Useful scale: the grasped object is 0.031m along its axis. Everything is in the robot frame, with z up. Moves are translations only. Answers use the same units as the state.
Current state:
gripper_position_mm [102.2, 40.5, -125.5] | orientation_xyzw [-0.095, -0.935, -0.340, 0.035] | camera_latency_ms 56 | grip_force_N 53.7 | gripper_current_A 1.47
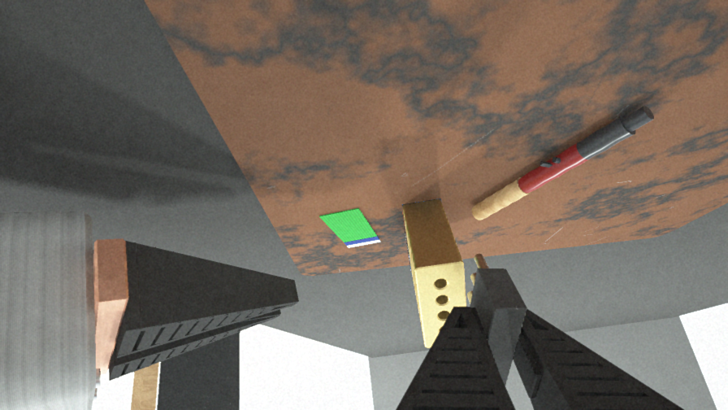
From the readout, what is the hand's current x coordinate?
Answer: 102.2 mm
